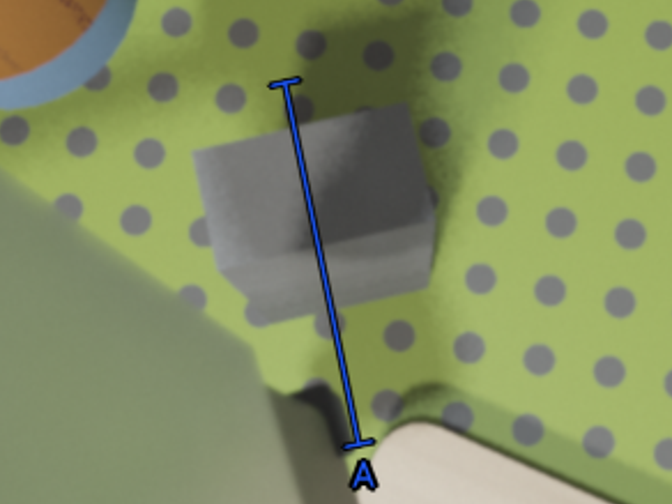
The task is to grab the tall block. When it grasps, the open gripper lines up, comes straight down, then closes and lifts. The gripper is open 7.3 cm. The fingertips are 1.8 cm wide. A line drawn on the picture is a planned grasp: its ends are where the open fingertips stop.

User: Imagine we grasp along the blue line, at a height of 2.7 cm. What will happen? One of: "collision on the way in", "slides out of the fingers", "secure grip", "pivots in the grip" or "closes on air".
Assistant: secure grip
